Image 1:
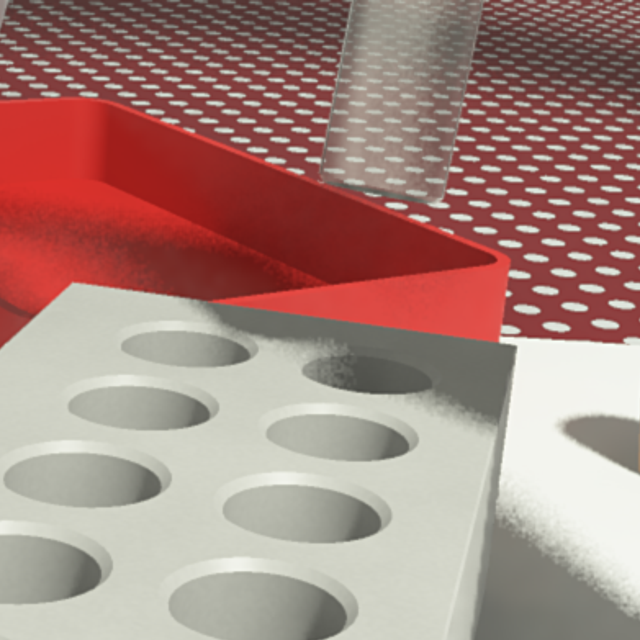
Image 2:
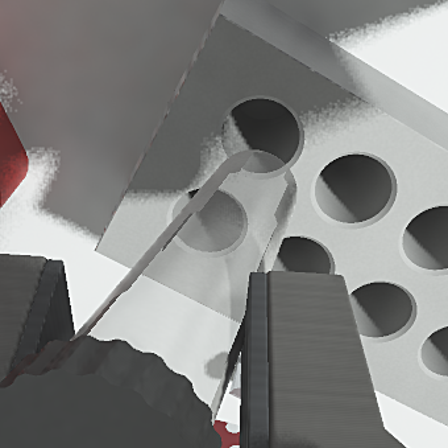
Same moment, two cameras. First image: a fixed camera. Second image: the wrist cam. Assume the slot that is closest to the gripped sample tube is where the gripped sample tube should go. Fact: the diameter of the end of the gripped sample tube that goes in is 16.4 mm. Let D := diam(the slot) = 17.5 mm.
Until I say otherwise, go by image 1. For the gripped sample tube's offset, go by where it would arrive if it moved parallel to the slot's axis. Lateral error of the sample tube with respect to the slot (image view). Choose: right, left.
Left
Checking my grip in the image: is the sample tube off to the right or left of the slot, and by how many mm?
Left, 0.9 mm
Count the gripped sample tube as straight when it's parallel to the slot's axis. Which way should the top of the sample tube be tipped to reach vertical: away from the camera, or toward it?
toward
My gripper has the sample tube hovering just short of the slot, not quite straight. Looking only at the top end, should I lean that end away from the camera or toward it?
Toward the camera.
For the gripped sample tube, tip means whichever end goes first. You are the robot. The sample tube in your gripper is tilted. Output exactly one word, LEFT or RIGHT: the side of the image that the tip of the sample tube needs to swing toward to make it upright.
RIGHT
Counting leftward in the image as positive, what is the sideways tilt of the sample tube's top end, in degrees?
-5°
